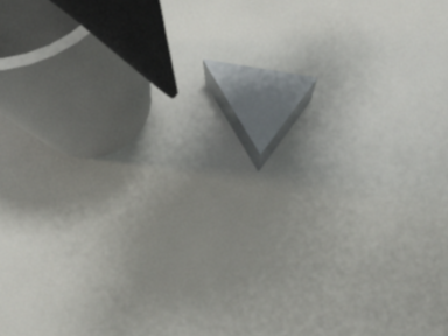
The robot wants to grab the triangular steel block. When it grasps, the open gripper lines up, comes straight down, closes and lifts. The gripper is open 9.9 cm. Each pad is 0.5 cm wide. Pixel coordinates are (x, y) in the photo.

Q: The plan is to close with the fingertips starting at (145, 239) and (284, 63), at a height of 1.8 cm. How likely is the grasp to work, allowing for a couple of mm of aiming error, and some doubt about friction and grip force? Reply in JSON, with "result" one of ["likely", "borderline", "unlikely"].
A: {"result": "borderline"}
